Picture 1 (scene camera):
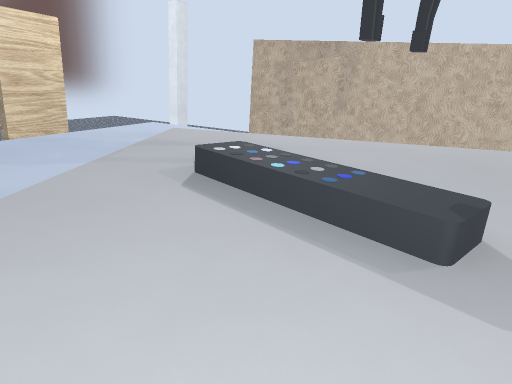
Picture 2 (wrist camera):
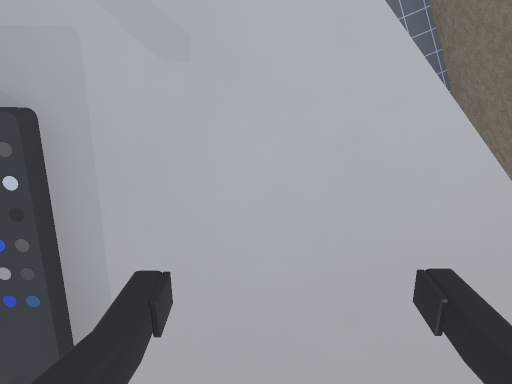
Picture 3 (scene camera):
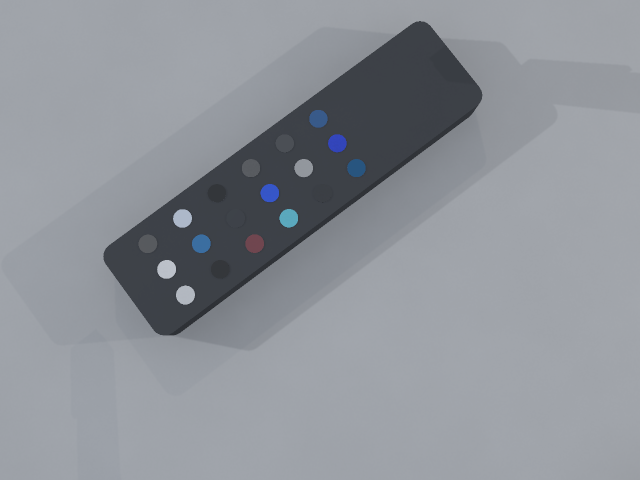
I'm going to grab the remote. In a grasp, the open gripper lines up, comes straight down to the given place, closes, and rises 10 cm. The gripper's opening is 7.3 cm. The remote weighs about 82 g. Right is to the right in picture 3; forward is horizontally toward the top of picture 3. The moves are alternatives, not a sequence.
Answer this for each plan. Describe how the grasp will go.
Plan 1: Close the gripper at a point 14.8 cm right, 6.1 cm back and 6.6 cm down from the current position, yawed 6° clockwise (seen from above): The fingers miss it, and close on air.
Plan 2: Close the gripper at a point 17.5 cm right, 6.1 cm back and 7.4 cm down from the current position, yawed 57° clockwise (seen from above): It slips out as the fingers close.
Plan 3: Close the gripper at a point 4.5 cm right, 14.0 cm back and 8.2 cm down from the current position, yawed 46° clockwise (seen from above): A finger catches its edge, and pushes it aside.
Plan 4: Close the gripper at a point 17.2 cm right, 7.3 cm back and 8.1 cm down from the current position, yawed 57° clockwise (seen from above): It slips out as the fingers close.
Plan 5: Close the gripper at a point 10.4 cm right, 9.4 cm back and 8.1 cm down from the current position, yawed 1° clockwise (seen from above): It's held firmly, and lifts cleanly.
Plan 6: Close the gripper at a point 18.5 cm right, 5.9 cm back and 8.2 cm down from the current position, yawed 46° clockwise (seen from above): It slips out as the fingers close.
